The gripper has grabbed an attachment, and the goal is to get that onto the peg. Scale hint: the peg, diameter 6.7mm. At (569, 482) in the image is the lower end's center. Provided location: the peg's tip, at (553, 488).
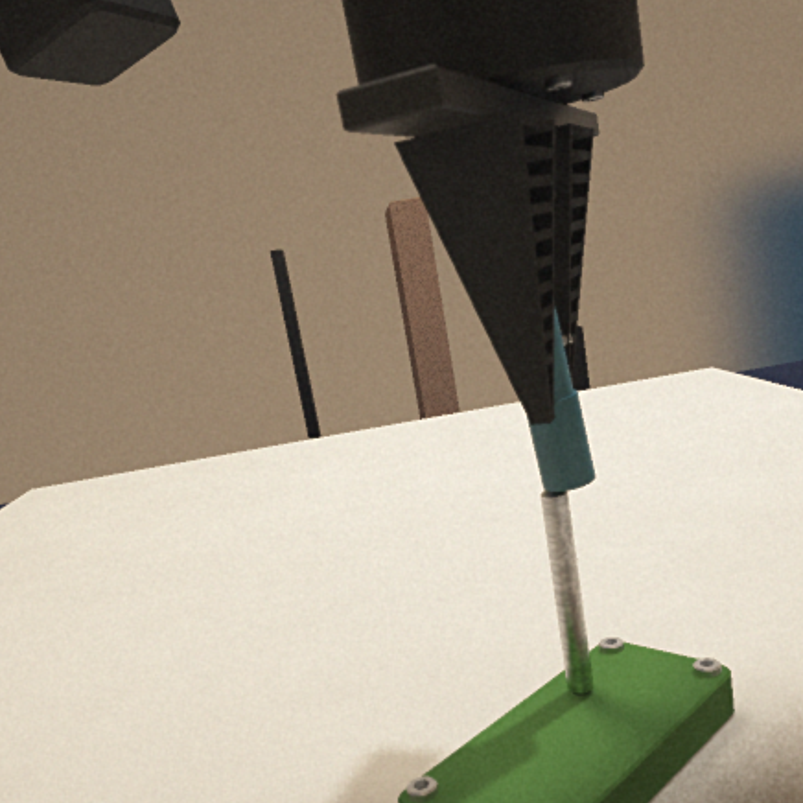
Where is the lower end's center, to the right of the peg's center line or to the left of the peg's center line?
Right

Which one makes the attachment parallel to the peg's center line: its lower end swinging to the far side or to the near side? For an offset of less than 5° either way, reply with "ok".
ok

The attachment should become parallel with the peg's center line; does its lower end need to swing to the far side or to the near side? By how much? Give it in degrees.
Near side, 1.3°

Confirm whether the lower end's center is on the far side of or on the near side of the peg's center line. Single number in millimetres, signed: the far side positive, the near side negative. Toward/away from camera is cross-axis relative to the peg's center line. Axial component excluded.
0.4

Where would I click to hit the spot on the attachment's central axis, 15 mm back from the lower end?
(556, 423)

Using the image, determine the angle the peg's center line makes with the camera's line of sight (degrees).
74.2°

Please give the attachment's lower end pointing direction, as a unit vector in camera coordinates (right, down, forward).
[0.24, 0.94, 0.25]

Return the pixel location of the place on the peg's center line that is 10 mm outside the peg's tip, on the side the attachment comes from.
(547, 447)

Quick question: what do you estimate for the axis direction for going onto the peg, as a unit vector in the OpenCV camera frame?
[0.16, 0.96, 0.24]

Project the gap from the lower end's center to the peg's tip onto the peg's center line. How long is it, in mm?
0.6 mm

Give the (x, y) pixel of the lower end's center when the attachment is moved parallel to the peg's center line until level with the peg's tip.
(569, 485)

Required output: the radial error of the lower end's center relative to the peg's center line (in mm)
4.0 mm
